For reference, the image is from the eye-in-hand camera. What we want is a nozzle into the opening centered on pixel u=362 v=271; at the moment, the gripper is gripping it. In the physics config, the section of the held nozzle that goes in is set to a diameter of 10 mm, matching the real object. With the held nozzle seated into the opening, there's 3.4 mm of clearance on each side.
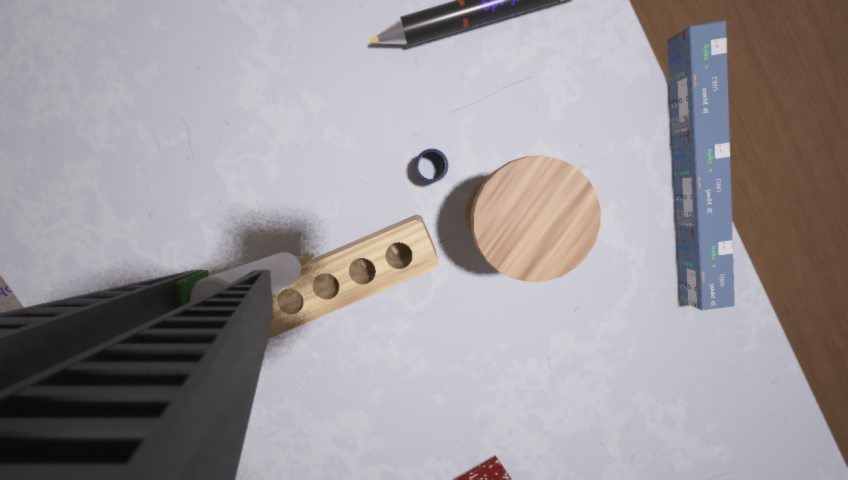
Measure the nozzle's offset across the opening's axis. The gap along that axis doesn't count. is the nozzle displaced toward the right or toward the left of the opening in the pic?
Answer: toward the left
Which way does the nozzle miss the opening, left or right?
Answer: left
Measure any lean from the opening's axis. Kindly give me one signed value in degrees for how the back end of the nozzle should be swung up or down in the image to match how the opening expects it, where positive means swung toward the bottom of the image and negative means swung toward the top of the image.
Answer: +2.2°
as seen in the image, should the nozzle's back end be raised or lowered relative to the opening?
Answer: it should be lowered.
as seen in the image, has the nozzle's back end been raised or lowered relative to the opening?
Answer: it's been raised.
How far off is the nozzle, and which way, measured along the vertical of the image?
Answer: 10 mm toward the top
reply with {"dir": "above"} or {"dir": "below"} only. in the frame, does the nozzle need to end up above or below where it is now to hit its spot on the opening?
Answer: {"dir": "below"}
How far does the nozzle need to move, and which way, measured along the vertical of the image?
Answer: 10 mm toward the bottom
